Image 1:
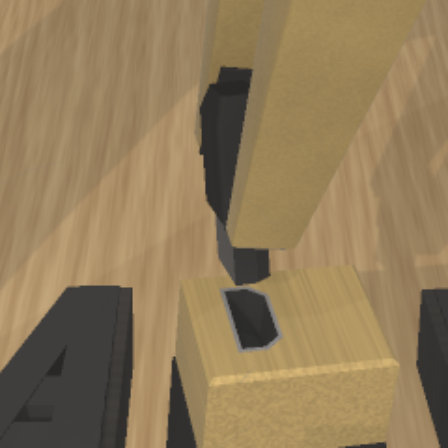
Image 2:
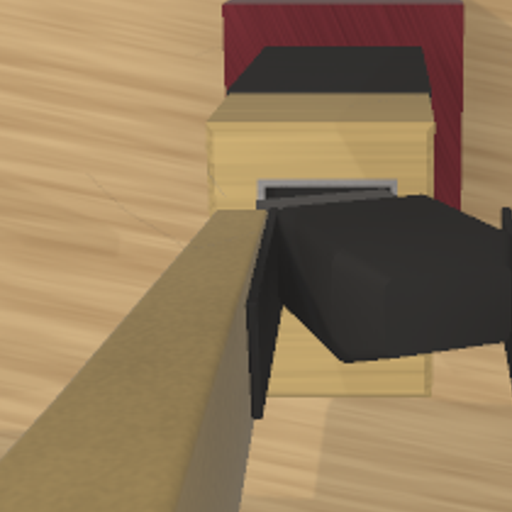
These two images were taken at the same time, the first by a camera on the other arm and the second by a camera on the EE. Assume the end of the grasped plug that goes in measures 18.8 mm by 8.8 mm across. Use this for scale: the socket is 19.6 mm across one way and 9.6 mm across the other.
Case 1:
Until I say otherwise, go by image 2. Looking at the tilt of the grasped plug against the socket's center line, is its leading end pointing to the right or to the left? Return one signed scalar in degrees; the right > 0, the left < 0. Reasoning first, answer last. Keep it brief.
Leading end at (321, 224)
30 mm back along its center line: (401, 278)
If it were straight, that would be at (305, 299)
The difference has a component of 90.4 px to the right
At about 8.66 px/mm, that's 90.4 / 8.66 = 10.4 mm
Its rear end leans asin(10.4 / 30) = 20° that way, so its leading end points to the left
Final answer: -20
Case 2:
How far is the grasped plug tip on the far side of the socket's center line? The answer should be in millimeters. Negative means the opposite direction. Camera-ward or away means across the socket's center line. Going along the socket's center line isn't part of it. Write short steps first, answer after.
Image 2: leading end at (321, 224), socket at (327, 215)
Image 1: leading end at (245, 269), socket at (252, 317)
Let g be the gap along the axis, d the offset away from image 2's camera, and s the offset to the right in image 2
s ≈ -0.7 mm
In image 2 it looks 1.5 mm out along the axis: 0.28 g + 0.96 d + 0.01 s = 1.5
In image 1 it looks 10.6 mm out along the axis: 0.73 g + 0.07 d + 0.68 s = 10.6
Solving: g = 15.5 mm, d = -2.9 mm
Final answer: -2.9
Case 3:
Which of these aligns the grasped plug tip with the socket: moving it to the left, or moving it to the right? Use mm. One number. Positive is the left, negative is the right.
-0.7
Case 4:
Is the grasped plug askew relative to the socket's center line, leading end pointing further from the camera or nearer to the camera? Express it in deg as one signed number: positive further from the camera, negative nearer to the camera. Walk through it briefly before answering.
Leading end at (321, 224)
30 mm back along its center line: (401, 278)
If it were straight, that would be at (305, 299)
The difference has a component of 32.3 px nearer to the camera
At about 8.21 px/mm, that's 32.3 / 8.21 = 3.9 mm
Its rear end leans asin(3.9 / 30) = 7° that way, so its leading end points further from the camera
Final answer: 7
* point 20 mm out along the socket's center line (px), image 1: (259, 253)
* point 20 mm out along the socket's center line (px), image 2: (319, 255)
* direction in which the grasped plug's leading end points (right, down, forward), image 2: [-0.37, -0.16, 0.92]
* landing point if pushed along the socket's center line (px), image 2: (327, 196)
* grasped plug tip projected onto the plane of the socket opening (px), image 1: (239, 318)
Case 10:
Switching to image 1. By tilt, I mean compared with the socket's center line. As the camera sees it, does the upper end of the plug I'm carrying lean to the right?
No
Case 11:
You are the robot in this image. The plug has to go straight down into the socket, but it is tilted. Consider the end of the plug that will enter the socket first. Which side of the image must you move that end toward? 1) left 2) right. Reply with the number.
1
